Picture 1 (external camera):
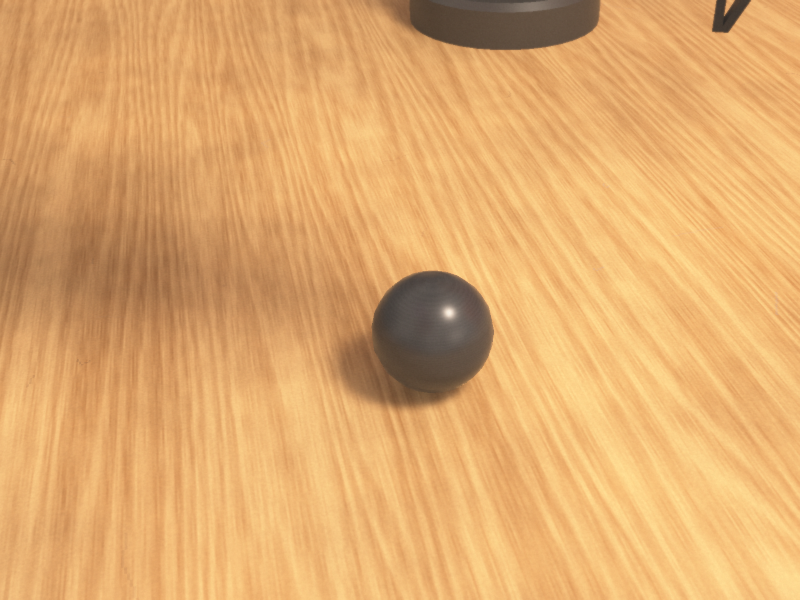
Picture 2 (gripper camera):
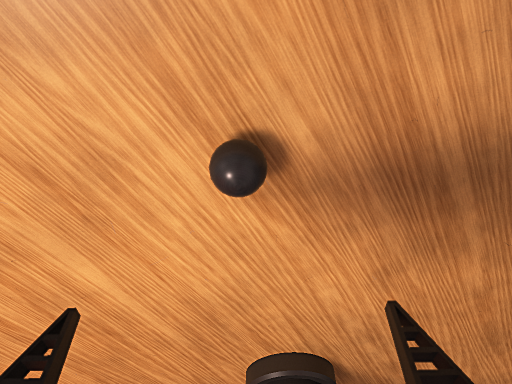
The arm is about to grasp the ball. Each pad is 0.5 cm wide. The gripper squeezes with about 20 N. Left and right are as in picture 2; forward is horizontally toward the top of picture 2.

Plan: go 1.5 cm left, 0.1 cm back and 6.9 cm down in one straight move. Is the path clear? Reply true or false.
true
